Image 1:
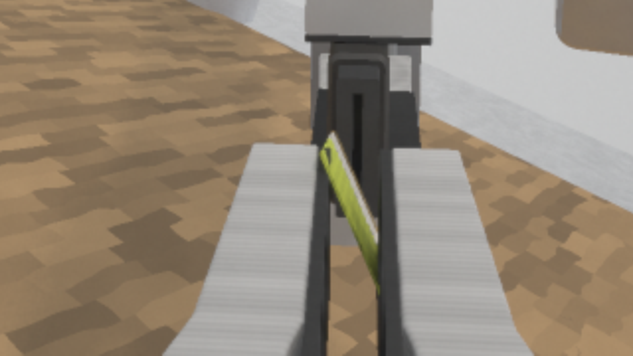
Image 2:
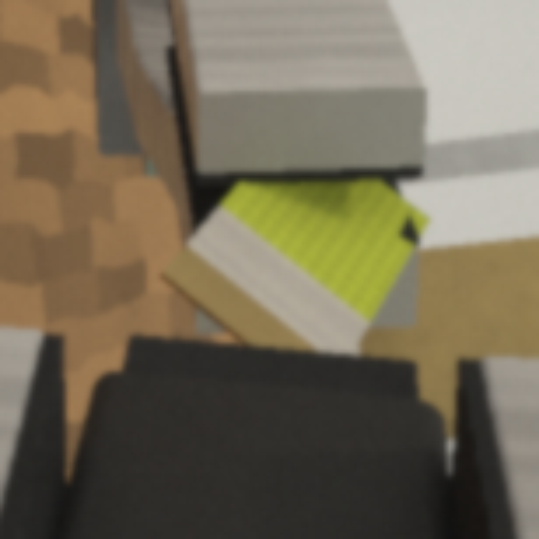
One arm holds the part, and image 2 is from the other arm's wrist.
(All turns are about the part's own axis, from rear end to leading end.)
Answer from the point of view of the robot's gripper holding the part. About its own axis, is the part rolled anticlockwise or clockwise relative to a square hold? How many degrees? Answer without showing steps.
anticlockwise, 26.1°
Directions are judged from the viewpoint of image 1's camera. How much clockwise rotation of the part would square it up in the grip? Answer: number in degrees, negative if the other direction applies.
26.1
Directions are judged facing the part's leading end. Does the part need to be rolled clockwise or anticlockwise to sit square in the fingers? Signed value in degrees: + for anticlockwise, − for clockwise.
26.1
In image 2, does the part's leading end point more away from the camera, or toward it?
toward
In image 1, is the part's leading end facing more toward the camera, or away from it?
away
